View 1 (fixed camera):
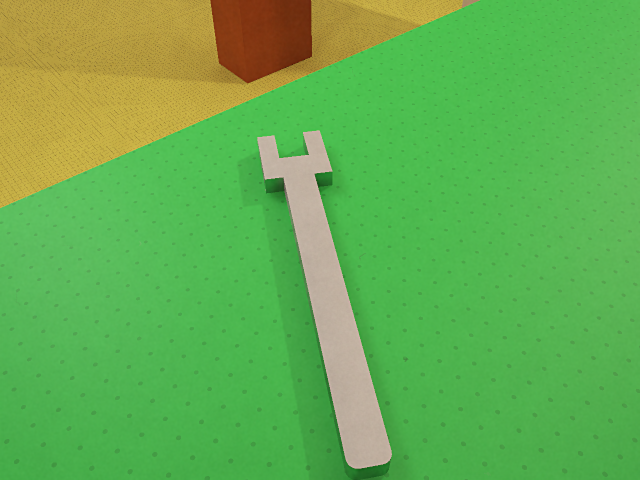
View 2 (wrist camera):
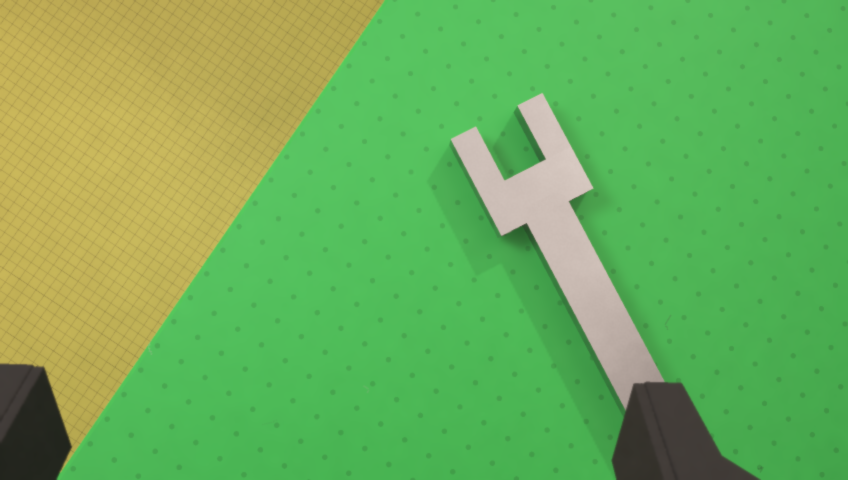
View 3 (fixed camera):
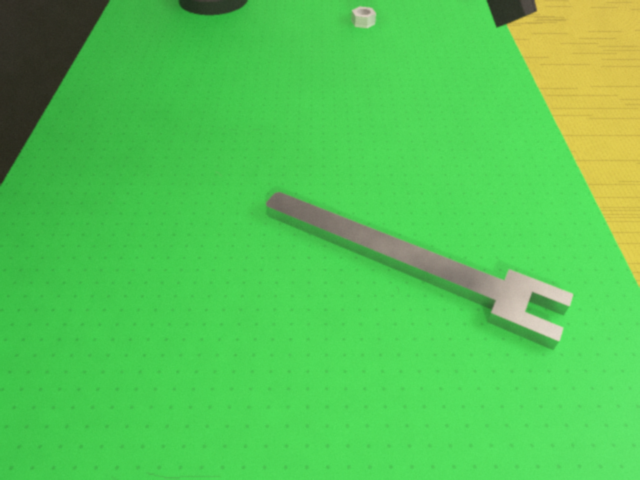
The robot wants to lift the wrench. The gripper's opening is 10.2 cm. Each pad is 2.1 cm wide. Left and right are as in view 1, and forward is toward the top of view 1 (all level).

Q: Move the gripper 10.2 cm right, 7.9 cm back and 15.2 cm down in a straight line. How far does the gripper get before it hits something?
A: All the way
